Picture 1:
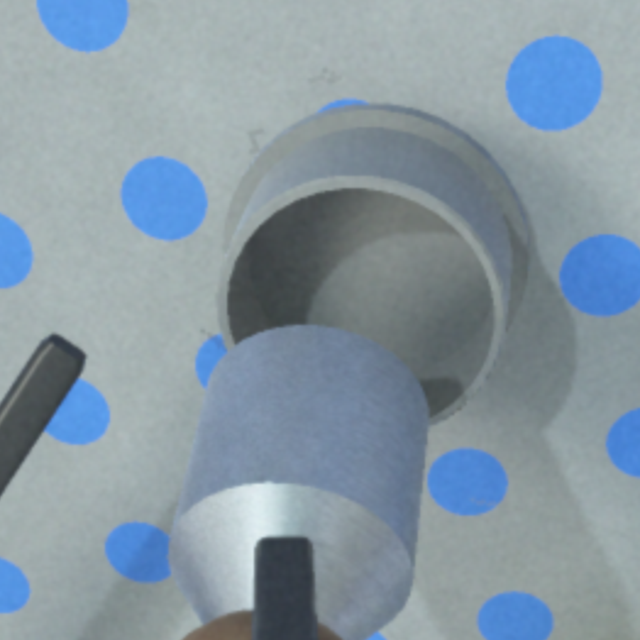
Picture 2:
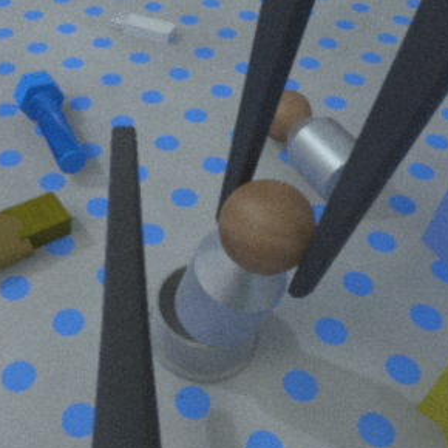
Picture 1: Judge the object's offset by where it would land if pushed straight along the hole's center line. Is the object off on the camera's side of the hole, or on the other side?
the other side
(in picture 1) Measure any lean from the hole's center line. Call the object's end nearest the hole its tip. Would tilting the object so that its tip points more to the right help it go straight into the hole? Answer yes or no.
yes
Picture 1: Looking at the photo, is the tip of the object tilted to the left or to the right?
To the left.
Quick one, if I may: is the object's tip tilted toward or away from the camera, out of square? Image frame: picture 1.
Toward
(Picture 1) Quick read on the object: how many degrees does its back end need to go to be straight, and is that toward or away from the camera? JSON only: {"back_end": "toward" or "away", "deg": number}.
{"back_end": "toward", "deg": 11.8}
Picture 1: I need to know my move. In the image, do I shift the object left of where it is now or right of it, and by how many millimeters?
Right of it, 1.9 mm
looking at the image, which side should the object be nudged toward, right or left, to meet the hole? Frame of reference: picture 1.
right
